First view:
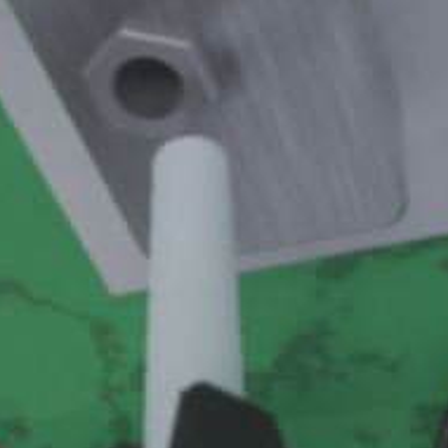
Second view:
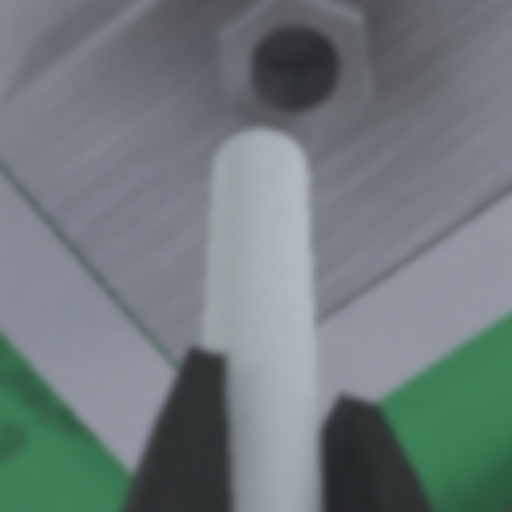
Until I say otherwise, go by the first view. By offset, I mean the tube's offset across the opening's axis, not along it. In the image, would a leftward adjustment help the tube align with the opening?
Yes
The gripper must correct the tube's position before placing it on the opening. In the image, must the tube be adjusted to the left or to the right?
To the left
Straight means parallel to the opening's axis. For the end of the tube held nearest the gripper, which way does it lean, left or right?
right
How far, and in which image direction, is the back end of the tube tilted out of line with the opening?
10° to the right
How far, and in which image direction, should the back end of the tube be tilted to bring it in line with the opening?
10° to the left
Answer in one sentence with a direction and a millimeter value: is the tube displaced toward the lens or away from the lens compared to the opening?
It is displaced 4.8 mm away from the lens.
